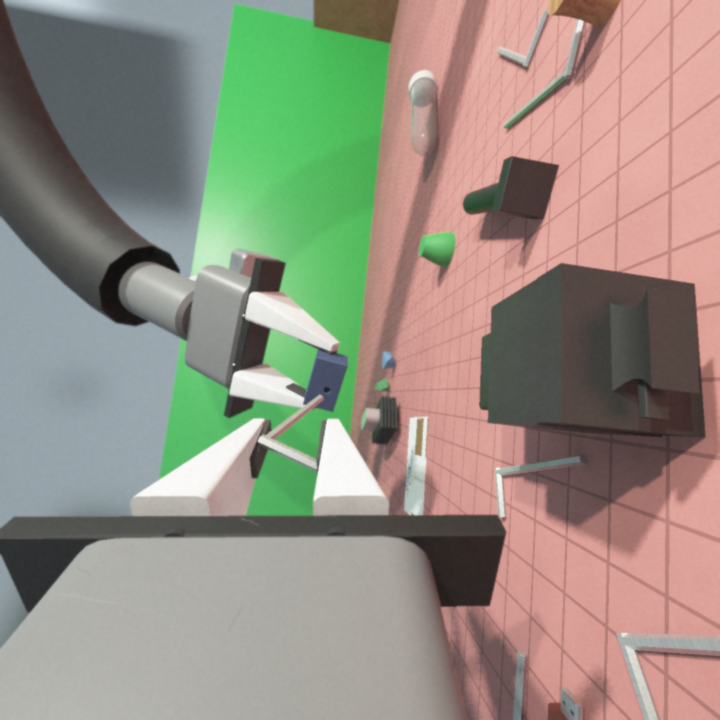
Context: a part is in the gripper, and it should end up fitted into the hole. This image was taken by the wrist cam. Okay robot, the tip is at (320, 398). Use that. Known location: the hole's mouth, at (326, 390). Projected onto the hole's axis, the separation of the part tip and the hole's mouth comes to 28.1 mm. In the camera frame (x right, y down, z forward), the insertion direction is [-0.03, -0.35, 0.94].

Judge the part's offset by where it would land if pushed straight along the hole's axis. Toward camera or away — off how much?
8.8 mm toward the camera.
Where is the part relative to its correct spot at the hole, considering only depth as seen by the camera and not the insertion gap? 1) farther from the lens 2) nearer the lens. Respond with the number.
2
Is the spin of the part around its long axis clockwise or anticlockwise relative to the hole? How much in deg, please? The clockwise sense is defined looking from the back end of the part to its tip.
Unclear from this view: probably between 8.0° clockwise and 33.0° anticlockwise. I'd look again from closer, or from another side.
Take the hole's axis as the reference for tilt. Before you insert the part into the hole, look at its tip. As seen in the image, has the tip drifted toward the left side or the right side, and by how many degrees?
The right side, 16.0 degrees
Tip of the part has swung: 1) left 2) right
2
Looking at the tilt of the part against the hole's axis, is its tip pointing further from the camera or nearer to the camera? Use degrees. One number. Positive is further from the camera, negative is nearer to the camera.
9.0
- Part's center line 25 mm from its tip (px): (301, 412)
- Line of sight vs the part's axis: 24.0°
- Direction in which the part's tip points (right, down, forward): [0.22, -0.15, 0.96]
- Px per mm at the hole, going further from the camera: 1.6
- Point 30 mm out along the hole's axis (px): (323, 416)
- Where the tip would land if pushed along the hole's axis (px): (324, 376)
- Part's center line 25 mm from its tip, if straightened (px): (316, 424)
